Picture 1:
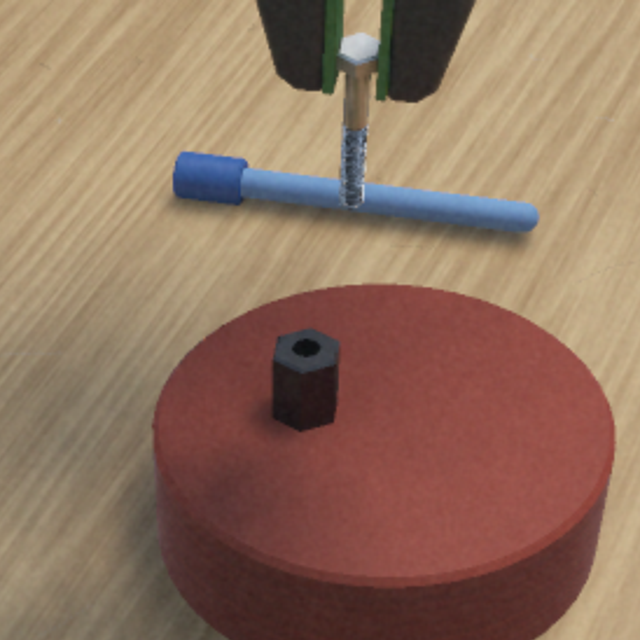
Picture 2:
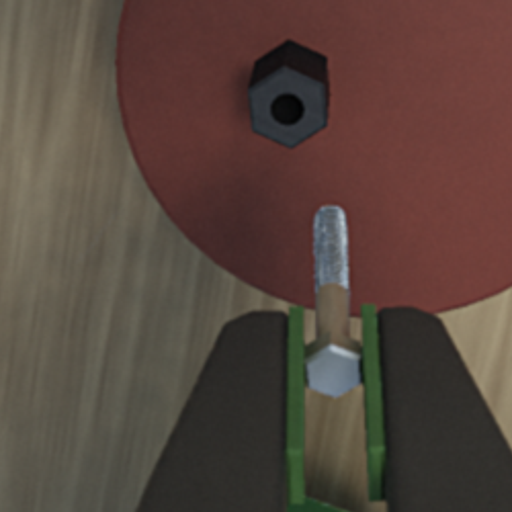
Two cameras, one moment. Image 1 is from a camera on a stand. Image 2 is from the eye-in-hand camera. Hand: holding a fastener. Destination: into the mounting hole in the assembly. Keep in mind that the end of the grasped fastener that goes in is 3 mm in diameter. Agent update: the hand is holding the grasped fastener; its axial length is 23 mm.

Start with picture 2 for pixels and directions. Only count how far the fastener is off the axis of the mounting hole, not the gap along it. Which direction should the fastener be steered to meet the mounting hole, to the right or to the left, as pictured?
It should be steered to the left.
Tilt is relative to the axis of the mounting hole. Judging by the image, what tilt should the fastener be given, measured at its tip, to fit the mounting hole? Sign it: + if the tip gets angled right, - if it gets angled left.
3.2°
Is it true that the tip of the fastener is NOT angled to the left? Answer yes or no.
no
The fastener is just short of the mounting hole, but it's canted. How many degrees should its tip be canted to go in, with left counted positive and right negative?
-3.2°
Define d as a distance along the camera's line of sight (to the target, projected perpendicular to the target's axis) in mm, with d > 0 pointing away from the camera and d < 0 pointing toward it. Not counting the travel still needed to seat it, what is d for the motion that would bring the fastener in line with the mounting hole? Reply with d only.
-1.4
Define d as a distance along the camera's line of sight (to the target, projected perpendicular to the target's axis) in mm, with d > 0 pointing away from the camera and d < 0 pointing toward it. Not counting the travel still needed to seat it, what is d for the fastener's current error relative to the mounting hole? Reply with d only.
1.4
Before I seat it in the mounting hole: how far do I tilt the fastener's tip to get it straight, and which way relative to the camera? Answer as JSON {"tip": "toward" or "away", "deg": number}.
{"tip": "away", "deg": 9.3}
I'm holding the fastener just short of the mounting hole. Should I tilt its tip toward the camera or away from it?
Away from the camera.
